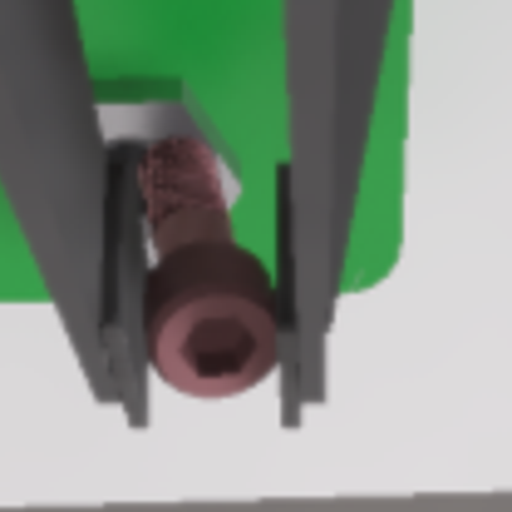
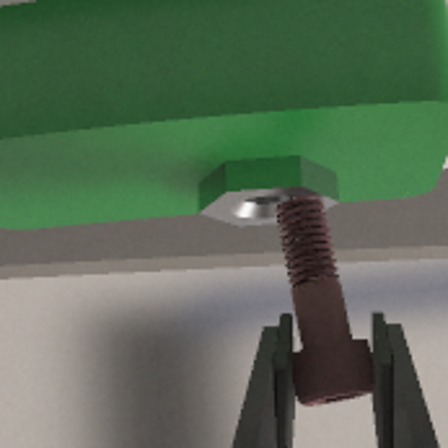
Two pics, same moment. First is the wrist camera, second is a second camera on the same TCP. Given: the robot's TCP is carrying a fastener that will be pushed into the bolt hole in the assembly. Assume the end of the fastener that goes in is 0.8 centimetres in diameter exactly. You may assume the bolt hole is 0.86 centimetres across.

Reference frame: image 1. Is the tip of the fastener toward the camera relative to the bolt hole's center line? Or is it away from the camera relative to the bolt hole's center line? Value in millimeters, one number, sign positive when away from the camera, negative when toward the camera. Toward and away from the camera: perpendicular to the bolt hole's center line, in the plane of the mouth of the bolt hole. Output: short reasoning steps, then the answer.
Image 1: tip at x=177, y=169, bolt hole at x=131, y=191
Image 2: tip at x=298, y=203, bolt hole at x=268, y=207
Let g be the gap along the axis, d the offset away from image 1's camera, and s the offset to the right in image 1
s ≈ 4.6 mm
In image 1 it looks -2.5 mm out along the axis: 0.53 g + 0.85 d - 0.02 s = -2.5
In image 2 it looks -0.3 mm out along the axis: 0.96 g + 0.29 d + 0.01 s = -0.3
Solving: g = 0.6 mm, d = -3.2 mm
Answer: -3.2
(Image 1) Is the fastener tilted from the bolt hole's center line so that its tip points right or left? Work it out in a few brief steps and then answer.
Tip at x=177, y=169
30 mm back along its center line: x=216, y=340
If it were straight, that would be at x=176, y=350
The difference has a component of 39.9 px right
At about 11.27 px/mm, that's 39.9 / 11.27 = 3.5 mm
Its rear end leans asin(3.5 / 30) = 7° that way, so its tip points left
Answer: Left
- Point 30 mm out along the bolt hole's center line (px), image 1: x=123, y=373
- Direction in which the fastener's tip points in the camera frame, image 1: [-0.18, -0.68, 0.71]
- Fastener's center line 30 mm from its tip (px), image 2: x=337, y=391
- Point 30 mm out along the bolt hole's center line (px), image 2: x=281, y=394
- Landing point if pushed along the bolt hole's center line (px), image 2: x=298, y=200
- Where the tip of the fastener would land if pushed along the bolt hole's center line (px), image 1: x=177, y=166
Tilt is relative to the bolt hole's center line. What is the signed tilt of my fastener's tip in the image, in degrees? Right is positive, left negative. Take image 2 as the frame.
-7°
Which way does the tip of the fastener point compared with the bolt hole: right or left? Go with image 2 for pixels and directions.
Left
